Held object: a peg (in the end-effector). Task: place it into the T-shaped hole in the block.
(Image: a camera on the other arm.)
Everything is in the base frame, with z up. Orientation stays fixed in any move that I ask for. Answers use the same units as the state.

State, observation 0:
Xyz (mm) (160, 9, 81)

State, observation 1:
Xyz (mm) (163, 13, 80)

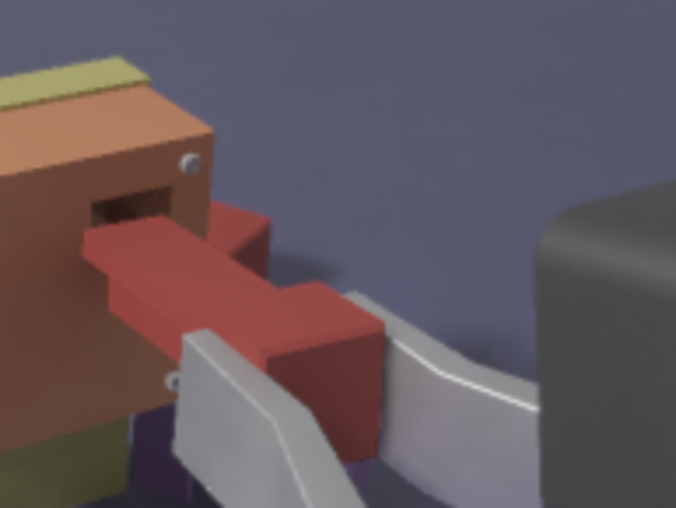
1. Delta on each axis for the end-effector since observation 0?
(3, 4, -1)
